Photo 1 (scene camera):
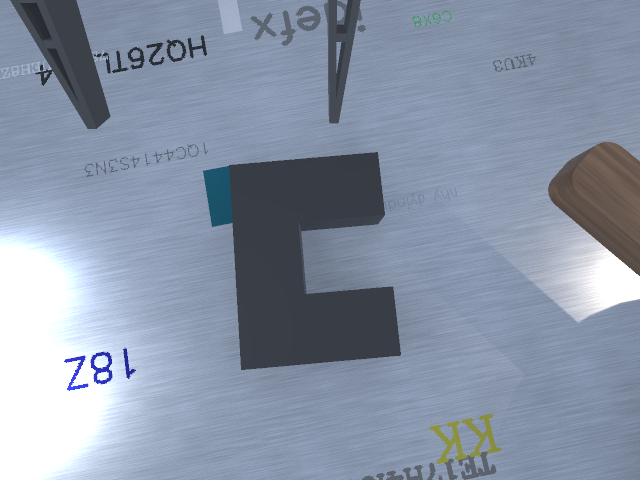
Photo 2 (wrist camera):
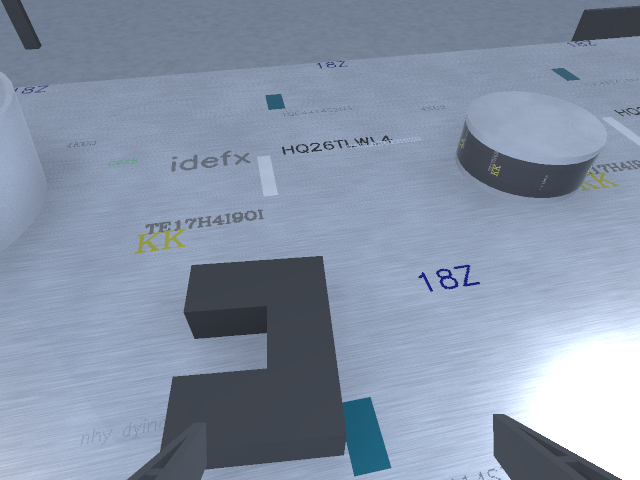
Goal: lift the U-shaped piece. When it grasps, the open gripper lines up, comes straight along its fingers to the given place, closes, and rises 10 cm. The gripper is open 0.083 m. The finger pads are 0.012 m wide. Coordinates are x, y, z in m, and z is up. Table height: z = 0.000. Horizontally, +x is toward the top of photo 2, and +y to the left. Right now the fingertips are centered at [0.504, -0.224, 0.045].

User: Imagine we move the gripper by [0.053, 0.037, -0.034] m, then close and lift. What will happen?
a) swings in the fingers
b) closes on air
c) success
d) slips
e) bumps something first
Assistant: c

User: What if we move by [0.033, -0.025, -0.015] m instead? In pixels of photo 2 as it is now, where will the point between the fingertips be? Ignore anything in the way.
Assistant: [411, 358]

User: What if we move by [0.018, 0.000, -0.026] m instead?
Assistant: [344, 410]
